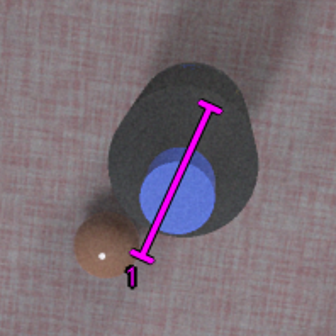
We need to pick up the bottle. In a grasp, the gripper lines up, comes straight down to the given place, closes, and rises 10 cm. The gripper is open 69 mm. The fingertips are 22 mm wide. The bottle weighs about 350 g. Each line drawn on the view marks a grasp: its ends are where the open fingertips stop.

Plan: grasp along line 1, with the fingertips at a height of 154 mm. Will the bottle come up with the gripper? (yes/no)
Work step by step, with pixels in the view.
Open fingertips: [141, 256] and [210, 107]
Way in: clear.
The fingers overlap it by 25 mm from their tips.
Width at the pads: 27 mm
Once gripped, the pads press on it head-on.
Weight: about 350 g
Center of mass: [187, 142], 2 mm horizontally from the middle of where it's gripped
The pads can hold that.
Answer: yes
